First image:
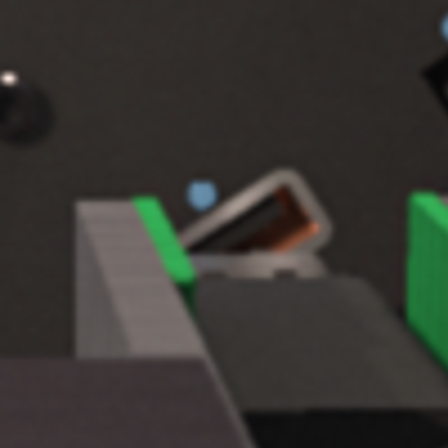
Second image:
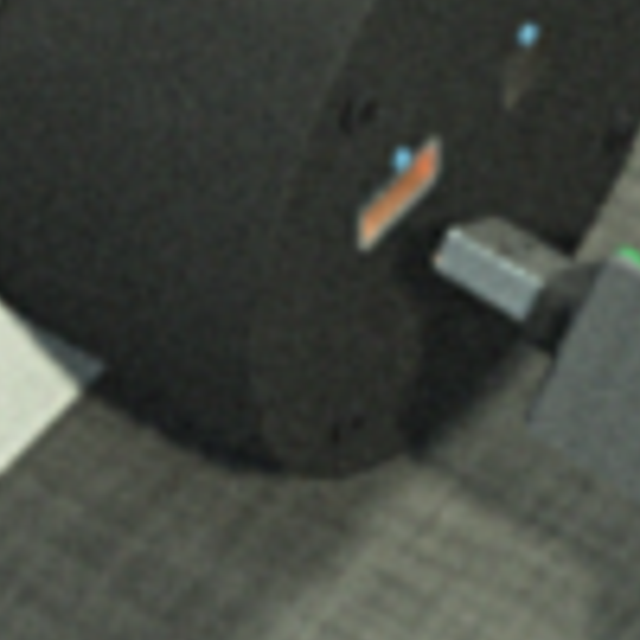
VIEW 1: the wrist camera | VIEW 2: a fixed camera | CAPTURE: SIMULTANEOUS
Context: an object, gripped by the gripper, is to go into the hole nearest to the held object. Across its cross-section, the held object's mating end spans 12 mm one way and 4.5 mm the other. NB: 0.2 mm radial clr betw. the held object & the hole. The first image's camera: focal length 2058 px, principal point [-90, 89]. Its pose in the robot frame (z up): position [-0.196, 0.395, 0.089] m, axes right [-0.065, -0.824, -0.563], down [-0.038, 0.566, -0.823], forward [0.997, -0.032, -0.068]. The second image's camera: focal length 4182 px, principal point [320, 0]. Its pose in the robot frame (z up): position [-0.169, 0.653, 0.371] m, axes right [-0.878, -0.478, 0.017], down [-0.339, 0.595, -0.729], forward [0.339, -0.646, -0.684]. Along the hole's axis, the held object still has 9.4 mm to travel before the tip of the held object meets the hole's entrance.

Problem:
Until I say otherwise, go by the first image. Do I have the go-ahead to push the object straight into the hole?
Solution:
No. Tilt the object's tail end 3° left and 4° up in the image, pivoting on its tip. Twist it 34° counterclockwise, as seen from its tail end. Move the object 1.3 mm right and 0.9 mm up in the image. Then slide it straight in.
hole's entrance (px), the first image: [238, 248]
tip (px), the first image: [235, 282]
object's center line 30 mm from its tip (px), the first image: [315, 415]
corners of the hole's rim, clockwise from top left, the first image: [157, 265], [286, 181], [319, 230], [190, 314]
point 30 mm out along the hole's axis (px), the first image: [291, 332]
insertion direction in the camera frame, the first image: [0.04, -0.11, 0.99]
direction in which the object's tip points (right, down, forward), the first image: [-0.01, -0.18, 0.98]
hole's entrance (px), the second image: [398, 193]
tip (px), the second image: [463, 240]
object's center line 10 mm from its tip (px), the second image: [542, 288]
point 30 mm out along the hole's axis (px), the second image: [637, 319]
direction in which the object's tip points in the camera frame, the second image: [-0.80, -0.47, 0.36]
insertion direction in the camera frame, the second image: [-0.81, -0.41, 0.42]
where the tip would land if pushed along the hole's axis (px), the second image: [390, 201]
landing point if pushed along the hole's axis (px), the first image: [222, 258]
